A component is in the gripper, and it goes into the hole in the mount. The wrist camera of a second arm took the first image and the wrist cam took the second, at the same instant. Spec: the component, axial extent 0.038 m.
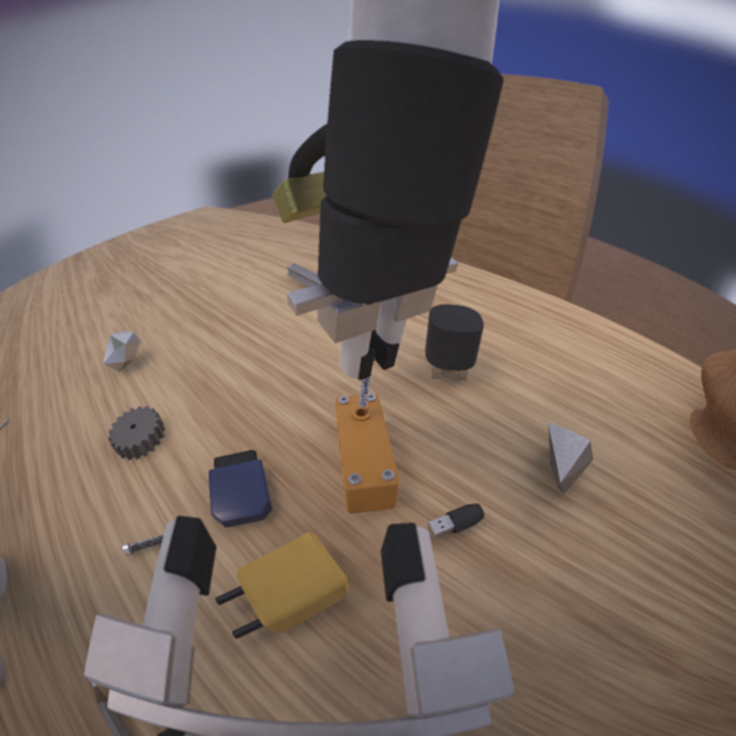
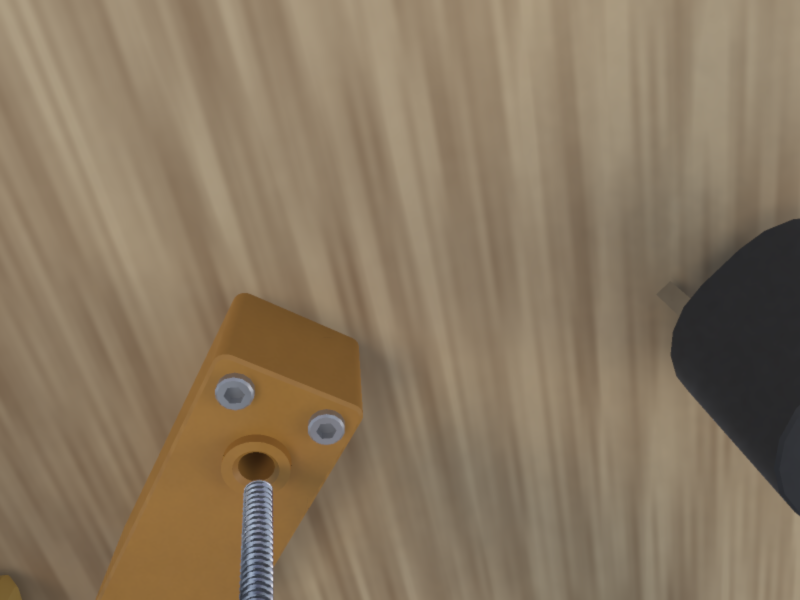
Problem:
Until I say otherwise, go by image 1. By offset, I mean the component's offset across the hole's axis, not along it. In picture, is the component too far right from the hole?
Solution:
Yes
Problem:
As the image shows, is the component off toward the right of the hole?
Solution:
Yes
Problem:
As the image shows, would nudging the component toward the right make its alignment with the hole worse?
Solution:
Yes
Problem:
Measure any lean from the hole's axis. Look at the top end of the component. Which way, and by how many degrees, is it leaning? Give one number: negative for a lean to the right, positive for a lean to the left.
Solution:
-6°
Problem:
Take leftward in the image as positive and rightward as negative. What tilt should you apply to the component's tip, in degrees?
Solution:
-6°
